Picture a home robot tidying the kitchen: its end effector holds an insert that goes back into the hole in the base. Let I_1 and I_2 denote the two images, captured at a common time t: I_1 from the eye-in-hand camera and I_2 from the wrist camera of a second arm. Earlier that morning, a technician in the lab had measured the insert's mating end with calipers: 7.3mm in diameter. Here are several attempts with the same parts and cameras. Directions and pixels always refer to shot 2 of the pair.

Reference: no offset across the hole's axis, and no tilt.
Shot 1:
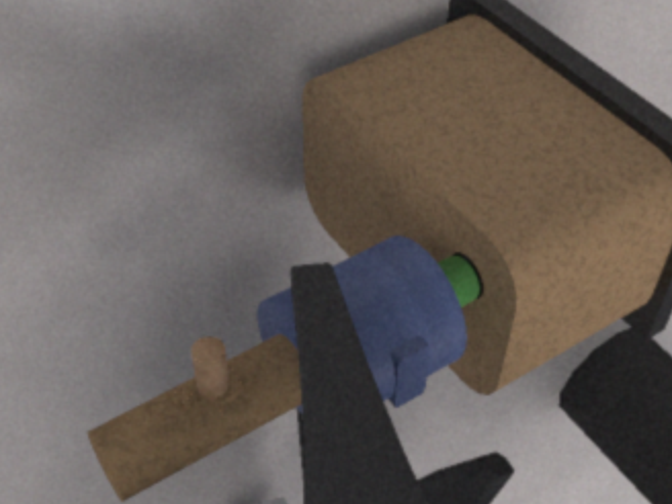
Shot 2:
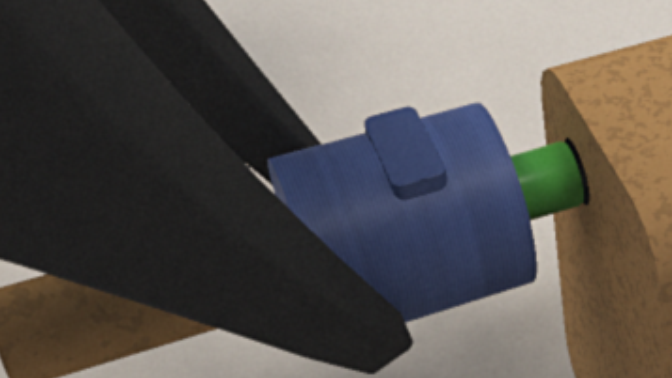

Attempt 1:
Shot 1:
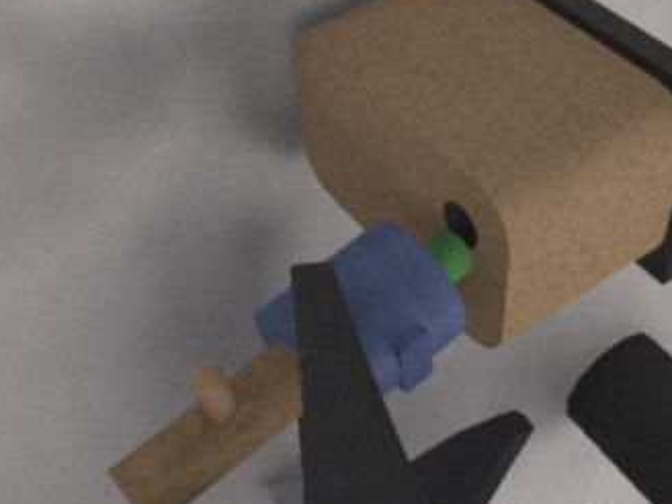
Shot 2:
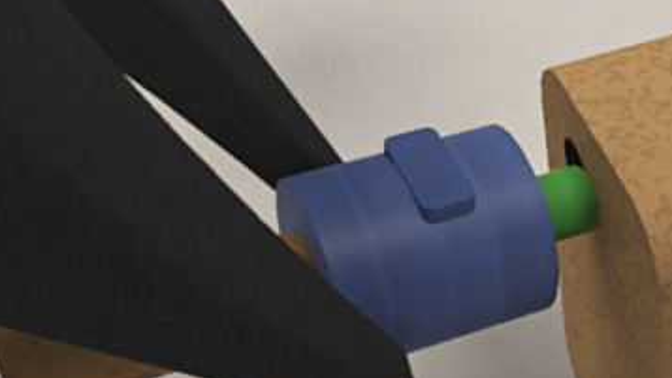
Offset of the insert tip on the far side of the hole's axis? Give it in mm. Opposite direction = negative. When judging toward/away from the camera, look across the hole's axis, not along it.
-3.3

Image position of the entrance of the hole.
[576, 171]

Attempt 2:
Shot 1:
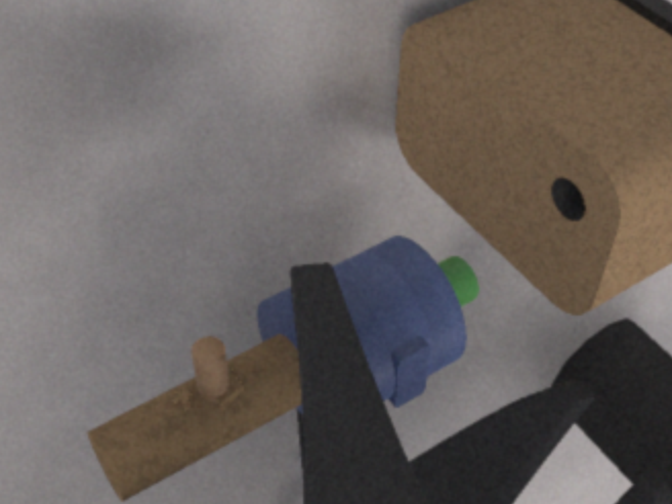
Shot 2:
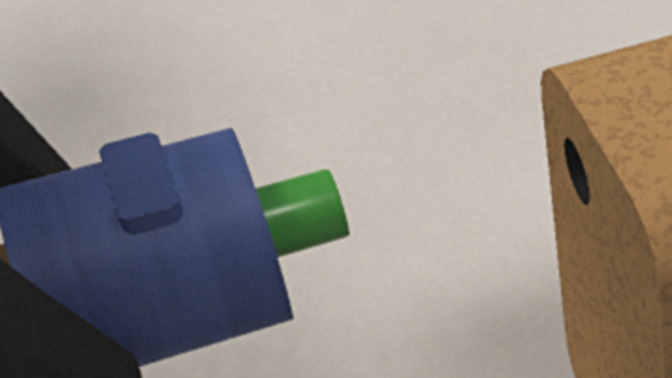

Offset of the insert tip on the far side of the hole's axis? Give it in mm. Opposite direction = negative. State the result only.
-2.2

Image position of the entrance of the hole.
[576, 171]

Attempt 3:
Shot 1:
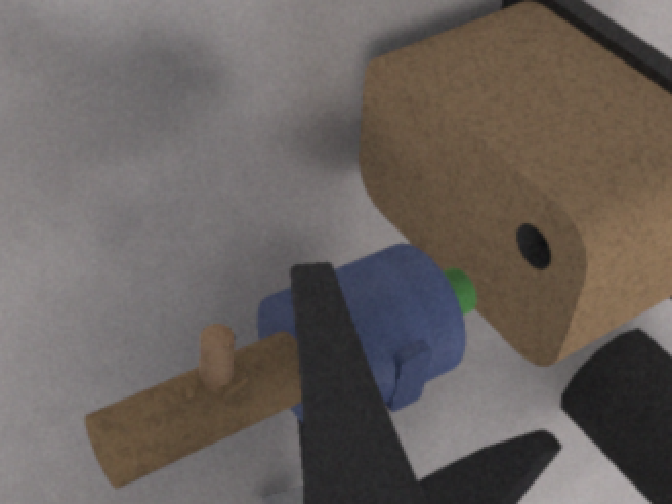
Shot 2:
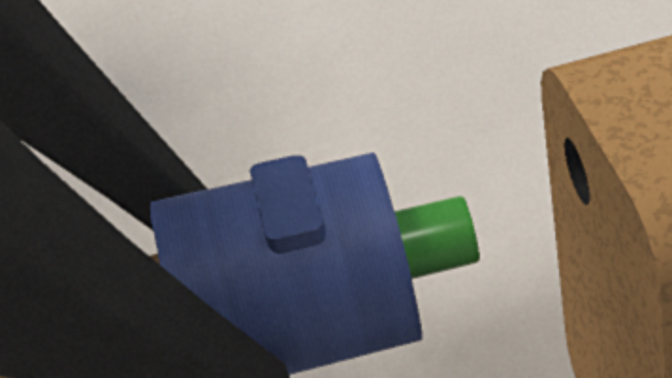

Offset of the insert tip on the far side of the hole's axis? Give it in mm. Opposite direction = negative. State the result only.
-1.5

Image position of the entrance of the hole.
[576, 171]
